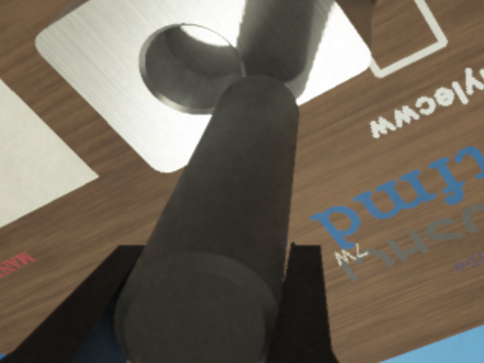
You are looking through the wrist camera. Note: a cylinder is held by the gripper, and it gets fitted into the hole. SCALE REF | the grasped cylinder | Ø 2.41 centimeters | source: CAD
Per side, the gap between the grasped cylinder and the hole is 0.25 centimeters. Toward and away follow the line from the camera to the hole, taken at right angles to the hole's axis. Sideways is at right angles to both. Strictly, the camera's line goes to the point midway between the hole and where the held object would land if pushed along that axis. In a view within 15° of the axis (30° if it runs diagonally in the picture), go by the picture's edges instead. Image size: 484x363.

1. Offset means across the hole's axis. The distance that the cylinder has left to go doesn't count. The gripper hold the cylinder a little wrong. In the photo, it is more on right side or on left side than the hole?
Right side

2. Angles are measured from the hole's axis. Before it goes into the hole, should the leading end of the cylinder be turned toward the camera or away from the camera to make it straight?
toward
